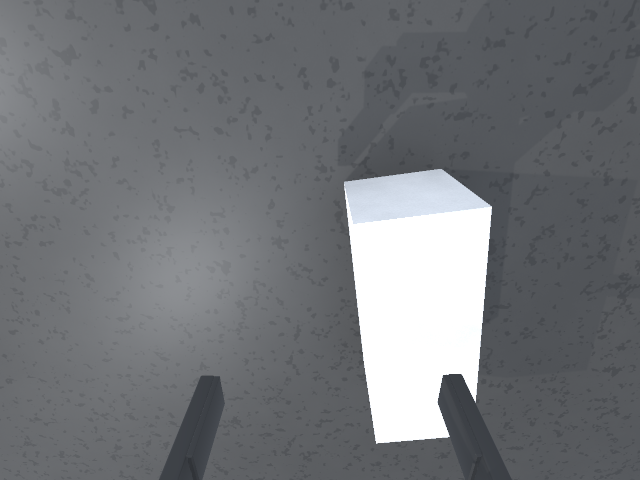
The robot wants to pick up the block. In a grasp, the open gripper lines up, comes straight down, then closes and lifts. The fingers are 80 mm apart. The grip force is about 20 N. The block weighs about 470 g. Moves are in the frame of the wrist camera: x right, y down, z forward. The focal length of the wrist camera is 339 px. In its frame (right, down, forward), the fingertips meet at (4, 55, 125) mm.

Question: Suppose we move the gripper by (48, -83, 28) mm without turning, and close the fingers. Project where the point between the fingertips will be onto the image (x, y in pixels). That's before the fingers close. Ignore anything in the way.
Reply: (435, 177)

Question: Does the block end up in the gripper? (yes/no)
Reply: no

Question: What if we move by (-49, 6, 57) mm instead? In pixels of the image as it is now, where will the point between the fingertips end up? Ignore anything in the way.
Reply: (236, 354)

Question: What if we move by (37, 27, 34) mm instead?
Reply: (408, 413)

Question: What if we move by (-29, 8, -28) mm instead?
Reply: (231, 460)

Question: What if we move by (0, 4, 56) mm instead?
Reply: (327, 351)

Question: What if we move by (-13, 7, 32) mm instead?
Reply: (301, 373)

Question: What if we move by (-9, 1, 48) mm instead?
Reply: (310, 349)

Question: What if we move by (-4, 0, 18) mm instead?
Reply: (319, 370)
